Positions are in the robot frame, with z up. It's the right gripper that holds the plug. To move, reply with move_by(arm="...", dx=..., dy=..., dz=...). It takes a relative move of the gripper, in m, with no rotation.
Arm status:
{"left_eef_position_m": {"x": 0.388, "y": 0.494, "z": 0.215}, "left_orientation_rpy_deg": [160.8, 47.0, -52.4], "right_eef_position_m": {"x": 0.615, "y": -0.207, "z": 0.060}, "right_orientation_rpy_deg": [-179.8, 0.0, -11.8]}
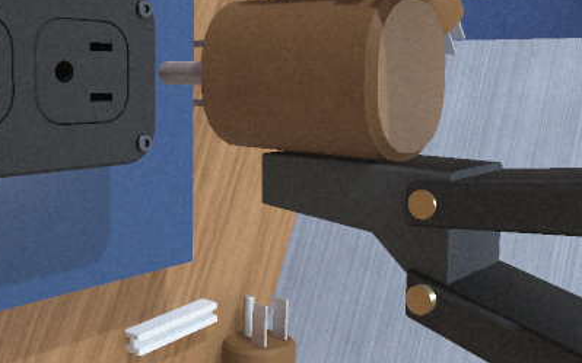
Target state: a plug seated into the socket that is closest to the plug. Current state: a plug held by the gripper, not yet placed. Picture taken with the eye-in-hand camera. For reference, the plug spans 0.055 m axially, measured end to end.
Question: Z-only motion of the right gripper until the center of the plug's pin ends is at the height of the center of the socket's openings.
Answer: move_by(arm="right", dx=0.000, dy=0.000, dz=-0.036)
